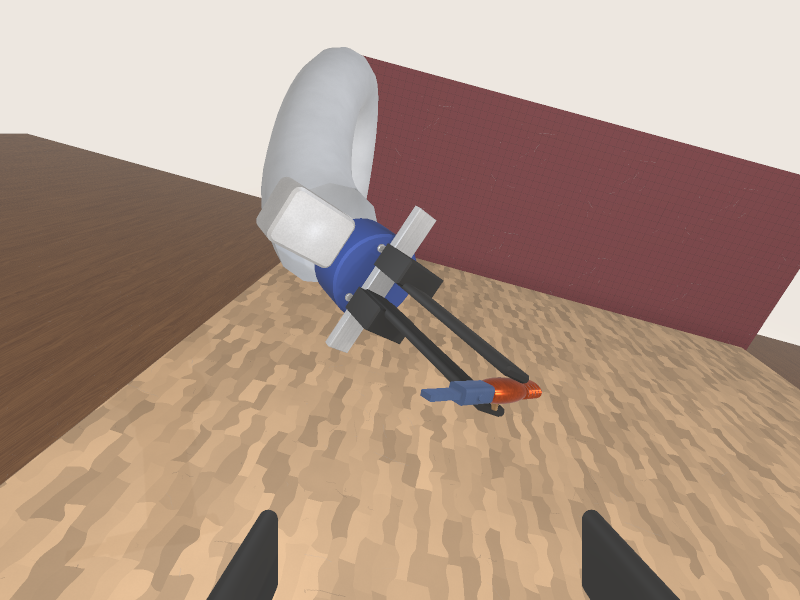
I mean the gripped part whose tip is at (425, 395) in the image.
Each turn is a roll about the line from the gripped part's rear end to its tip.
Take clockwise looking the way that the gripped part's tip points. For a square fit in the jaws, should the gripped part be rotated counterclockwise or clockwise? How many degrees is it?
Counterclockwise, 14°
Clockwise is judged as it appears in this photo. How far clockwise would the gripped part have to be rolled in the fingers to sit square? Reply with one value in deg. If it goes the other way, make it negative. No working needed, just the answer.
14
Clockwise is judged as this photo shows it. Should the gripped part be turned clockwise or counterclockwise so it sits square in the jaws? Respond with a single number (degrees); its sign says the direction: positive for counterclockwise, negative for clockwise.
-14
